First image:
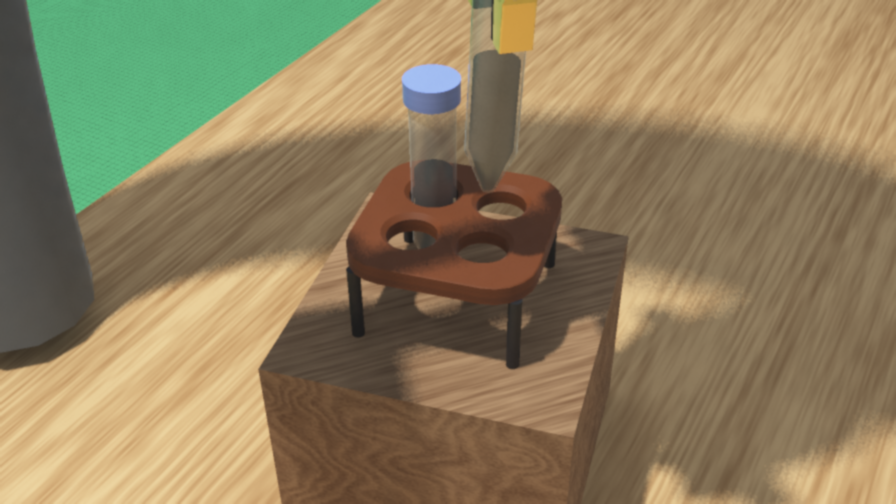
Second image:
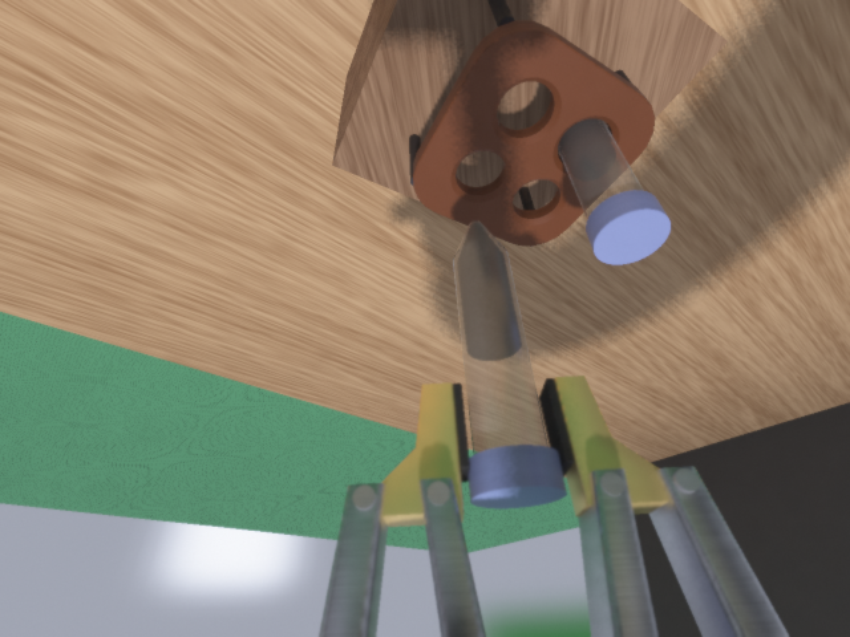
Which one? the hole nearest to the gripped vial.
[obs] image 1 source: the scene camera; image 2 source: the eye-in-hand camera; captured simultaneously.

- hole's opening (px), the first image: (482, 243)
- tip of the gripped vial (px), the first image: (487, 189)
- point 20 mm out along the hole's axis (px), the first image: (483, 197)
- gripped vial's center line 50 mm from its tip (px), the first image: (497, 54)
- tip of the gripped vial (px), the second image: (475, 225)
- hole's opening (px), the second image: (481, 177)
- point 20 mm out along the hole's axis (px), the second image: (488, 211)
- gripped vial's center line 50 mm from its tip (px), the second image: (495, 354)
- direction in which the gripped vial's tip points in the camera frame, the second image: [-0.04, -0.82, 0.57]
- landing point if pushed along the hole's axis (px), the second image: (467, 178)
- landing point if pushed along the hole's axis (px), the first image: (486, 252)
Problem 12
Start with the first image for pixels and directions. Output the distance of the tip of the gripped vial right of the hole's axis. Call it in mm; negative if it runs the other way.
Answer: 2
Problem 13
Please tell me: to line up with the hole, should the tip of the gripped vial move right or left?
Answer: left
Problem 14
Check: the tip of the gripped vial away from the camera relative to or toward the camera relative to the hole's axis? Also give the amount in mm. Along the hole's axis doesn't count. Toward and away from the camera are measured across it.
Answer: toward, 5 mm
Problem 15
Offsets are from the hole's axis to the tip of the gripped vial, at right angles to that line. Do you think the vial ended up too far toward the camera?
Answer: Yes
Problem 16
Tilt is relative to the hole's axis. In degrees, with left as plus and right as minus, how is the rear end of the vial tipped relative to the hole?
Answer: -3°
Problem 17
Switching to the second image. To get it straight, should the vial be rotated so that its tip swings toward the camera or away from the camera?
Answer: Away from the camera
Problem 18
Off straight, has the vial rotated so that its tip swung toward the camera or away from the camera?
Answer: Toward the camera
